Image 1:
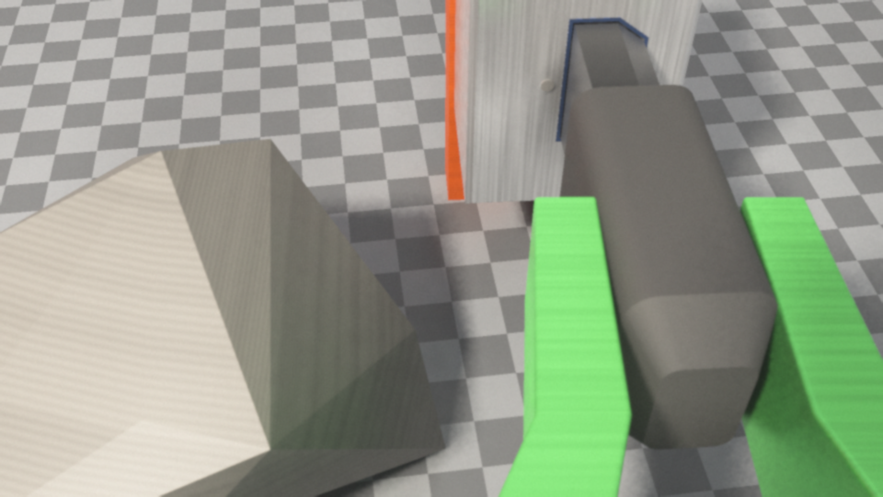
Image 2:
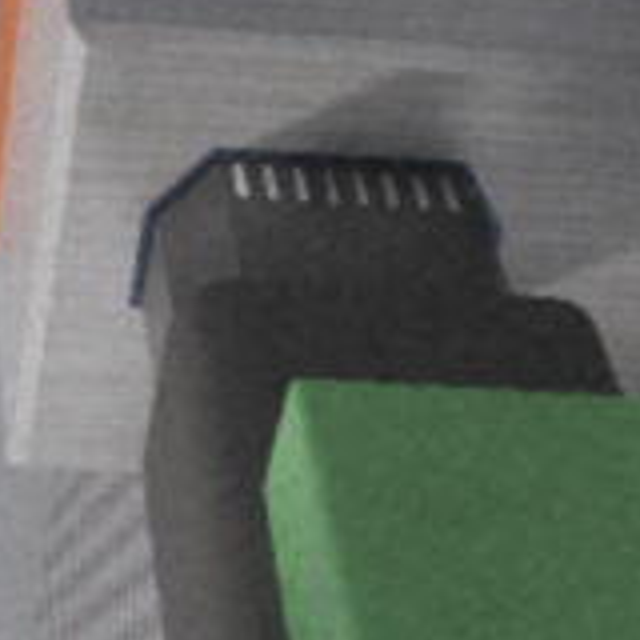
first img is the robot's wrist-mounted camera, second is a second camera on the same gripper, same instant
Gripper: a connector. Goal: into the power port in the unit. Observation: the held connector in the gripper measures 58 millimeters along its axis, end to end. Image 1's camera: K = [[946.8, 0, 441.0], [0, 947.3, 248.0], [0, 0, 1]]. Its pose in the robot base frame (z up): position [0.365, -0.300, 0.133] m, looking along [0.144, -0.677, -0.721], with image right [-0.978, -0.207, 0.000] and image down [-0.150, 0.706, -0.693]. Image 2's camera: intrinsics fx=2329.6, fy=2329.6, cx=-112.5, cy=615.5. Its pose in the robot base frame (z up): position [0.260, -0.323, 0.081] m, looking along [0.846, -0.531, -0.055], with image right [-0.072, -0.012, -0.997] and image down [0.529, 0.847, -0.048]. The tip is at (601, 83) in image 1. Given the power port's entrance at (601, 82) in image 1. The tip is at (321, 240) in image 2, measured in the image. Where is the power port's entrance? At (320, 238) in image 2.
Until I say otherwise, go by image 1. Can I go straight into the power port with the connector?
Yes. It's lined up and straight, so guide it straight in.
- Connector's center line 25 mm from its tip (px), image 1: (635, 198)
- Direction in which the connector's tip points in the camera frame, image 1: [-0.06, -0.72, 0.69]
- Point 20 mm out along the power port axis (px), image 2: (373, 441)
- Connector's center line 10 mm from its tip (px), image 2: (346, 336)
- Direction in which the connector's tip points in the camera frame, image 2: [0.00, -0.68, 0.74]
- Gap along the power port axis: 0.2 mm
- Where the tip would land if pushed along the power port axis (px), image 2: (321, 238)
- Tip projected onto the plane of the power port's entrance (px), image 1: (601, 82)
